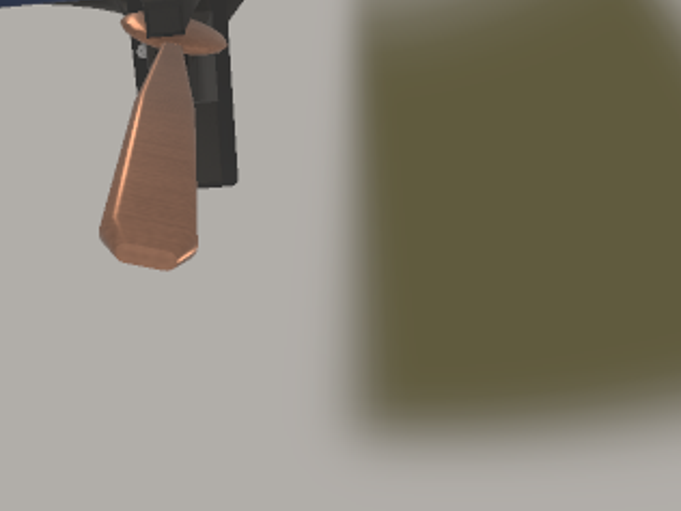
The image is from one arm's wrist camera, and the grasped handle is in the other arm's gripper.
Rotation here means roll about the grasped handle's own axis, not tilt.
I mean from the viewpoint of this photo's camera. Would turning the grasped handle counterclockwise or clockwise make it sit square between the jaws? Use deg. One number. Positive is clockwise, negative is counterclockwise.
-17
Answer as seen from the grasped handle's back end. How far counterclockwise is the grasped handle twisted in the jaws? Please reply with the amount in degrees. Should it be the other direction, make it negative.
+17
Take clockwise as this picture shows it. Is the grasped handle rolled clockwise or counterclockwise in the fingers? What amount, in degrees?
Clockwise, 17 degrees
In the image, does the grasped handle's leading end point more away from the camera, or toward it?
Toward
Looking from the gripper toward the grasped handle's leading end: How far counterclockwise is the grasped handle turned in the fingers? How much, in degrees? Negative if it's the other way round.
+17
